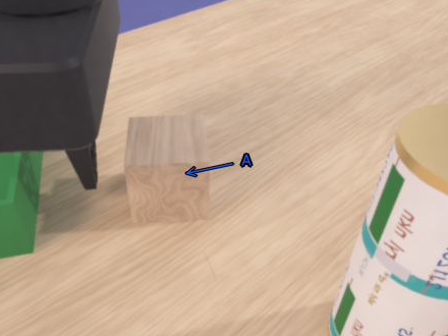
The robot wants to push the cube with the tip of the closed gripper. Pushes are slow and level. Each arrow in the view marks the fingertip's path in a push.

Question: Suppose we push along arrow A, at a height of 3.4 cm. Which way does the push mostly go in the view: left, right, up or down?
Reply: left

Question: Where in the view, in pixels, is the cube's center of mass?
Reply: (168, 168)

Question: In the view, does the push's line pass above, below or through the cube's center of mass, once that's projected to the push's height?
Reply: Below it

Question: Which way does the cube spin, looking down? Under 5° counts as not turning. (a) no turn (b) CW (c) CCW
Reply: b
